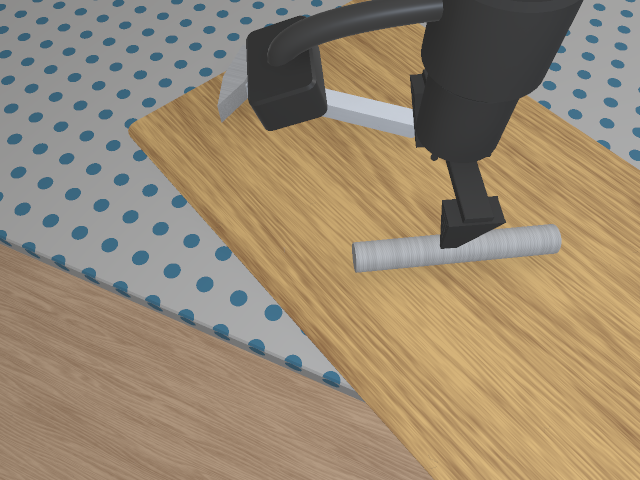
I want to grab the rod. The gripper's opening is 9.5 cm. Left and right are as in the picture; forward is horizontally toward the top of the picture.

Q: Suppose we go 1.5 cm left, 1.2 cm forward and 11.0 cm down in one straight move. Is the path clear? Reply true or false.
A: false
